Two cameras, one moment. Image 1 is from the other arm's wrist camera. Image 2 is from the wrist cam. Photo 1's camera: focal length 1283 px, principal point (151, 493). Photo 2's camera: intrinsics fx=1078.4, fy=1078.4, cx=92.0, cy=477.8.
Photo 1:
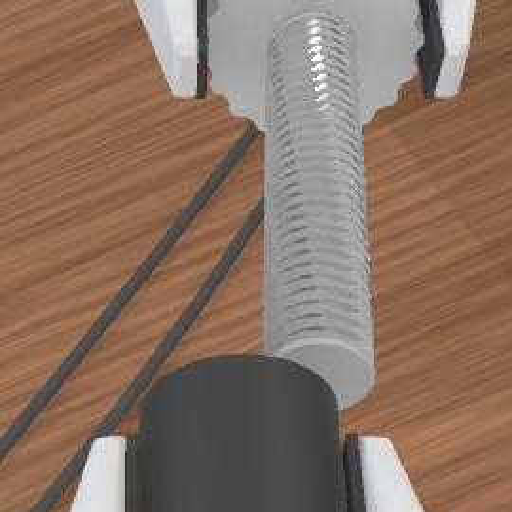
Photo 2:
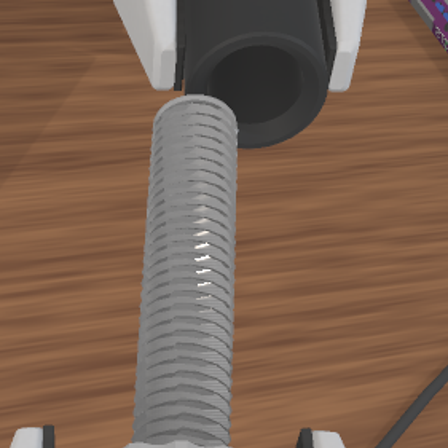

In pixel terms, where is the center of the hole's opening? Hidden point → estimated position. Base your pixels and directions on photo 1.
(237, 411)
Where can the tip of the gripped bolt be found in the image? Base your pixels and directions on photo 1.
(318, 379)
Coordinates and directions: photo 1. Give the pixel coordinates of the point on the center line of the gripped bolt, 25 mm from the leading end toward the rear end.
(315, 217)
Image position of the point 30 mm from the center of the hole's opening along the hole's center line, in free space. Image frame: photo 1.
(228, 194)
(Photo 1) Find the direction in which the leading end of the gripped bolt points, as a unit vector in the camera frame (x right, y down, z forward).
[-0.06, 0.80, -0.59]
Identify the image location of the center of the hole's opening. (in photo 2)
(256, 95)
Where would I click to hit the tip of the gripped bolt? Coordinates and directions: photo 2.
(195, 124)
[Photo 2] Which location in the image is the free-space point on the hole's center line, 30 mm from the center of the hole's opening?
(271, 255)
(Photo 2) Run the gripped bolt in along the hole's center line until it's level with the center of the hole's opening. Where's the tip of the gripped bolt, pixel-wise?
(193, 101)
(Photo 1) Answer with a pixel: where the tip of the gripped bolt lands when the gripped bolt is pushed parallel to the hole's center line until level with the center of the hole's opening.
(321, 417)
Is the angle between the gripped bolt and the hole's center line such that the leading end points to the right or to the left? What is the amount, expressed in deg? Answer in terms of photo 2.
4° right
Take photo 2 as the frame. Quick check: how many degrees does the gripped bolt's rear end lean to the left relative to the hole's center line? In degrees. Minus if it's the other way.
4
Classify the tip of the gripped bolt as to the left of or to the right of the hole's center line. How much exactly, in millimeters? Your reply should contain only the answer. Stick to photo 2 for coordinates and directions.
8.7 mm left
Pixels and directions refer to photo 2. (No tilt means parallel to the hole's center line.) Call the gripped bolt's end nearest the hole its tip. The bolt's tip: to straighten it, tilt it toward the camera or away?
Away, by 5°.
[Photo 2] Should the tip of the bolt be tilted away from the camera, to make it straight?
Yes
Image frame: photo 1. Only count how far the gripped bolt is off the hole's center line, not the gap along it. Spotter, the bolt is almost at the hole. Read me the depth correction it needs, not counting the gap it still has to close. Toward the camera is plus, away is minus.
+2.1 mm
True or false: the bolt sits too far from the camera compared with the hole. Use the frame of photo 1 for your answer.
True
